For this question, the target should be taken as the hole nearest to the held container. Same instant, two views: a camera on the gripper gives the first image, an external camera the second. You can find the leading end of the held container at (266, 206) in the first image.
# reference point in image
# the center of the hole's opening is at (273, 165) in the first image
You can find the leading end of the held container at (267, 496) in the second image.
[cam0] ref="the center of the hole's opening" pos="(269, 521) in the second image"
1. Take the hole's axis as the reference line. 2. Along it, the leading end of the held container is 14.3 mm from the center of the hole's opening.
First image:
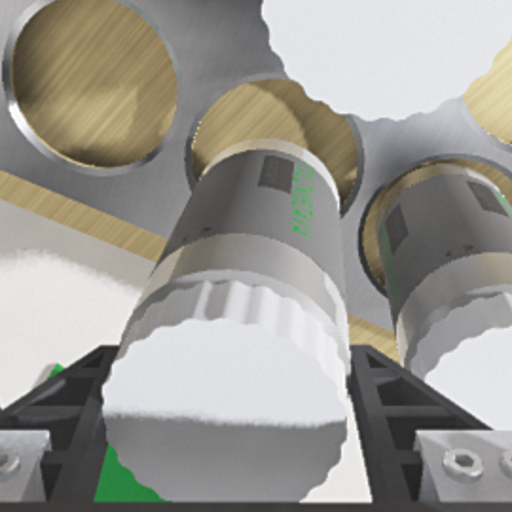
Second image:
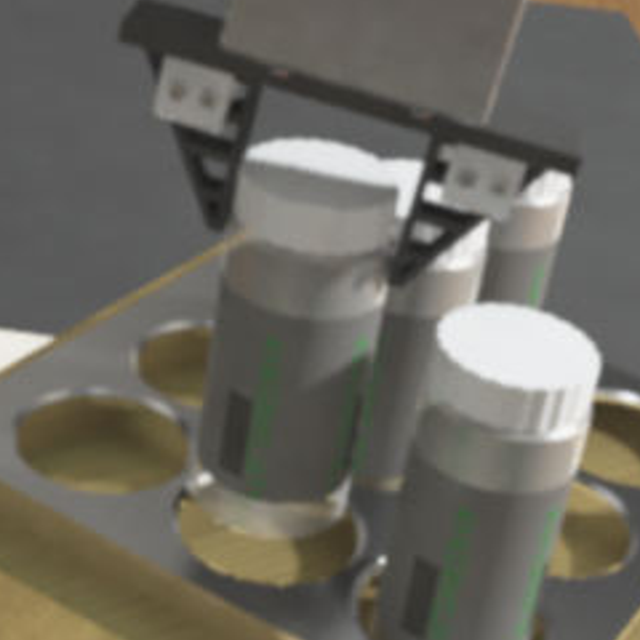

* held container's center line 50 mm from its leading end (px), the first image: (250, 285)
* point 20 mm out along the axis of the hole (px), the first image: (268, 186)
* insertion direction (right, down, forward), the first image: [0.10, -0.44, 0.89]
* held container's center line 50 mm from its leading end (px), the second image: (293, 340)
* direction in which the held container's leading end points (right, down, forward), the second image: [-0.13, 0.86, 0.49]
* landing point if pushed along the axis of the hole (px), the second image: (260, 537)
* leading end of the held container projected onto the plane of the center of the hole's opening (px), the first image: (269, 190)
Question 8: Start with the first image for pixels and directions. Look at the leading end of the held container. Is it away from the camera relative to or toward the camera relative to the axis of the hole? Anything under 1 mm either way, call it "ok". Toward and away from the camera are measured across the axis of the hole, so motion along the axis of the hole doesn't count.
away
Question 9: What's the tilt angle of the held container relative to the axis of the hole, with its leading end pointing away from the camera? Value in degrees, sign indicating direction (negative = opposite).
0
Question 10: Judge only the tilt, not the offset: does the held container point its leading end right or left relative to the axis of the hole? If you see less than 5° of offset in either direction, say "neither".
neither
